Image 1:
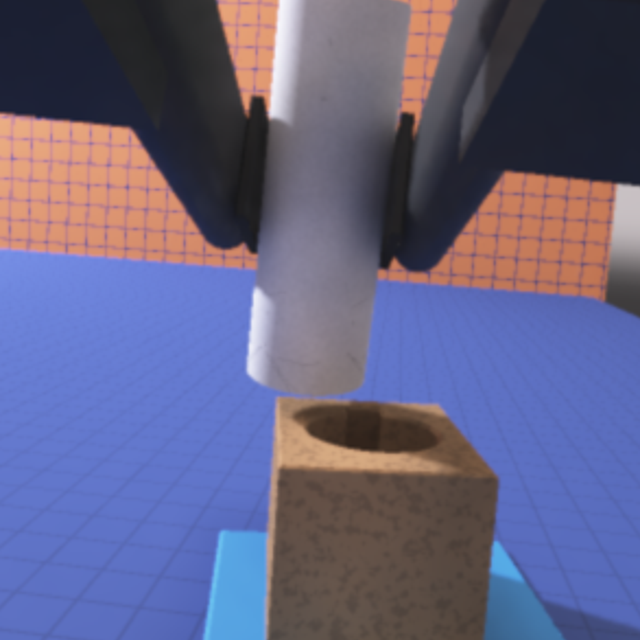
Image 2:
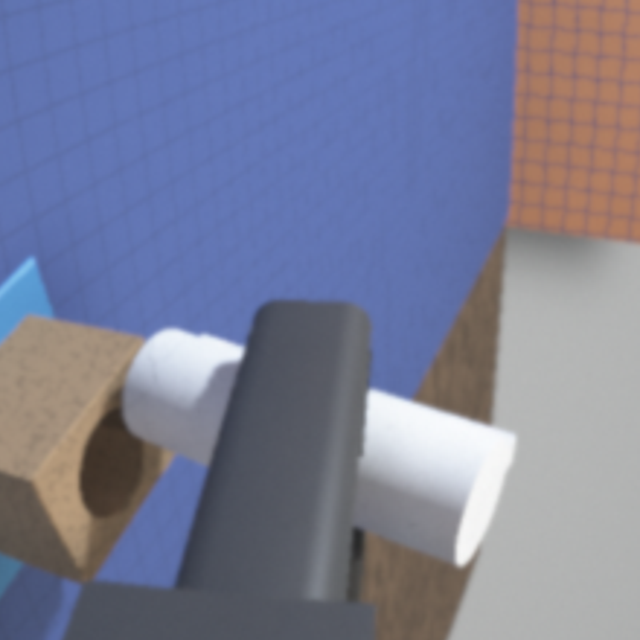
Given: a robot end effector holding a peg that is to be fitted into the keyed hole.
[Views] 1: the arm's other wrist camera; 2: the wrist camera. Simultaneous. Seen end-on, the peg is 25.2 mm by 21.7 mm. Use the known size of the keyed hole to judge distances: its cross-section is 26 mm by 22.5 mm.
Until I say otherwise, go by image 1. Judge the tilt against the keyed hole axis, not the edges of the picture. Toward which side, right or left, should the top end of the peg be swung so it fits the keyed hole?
left

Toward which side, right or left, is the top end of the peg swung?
right

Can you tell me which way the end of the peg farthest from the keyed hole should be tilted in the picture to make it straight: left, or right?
Left

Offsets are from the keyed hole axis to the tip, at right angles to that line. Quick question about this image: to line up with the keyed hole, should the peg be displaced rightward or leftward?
It should be displaced rightward.

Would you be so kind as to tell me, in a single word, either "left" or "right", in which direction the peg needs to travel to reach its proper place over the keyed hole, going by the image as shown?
right

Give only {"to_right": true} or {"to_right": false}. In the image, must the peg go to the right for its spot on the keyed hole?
{"to_right": true}

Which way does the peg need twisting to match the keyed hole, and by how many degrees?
Counterclockwise, 6°

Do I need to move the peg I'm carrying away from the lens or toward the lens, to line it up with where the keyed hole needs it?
I need to move it toward the lens.

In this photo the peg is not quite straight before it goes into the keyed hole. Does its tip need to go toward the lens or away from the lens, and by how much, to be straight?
Toward the lens, 8°

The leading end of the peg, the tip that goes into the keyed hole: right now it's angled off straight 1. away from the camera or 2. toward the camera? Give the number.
1
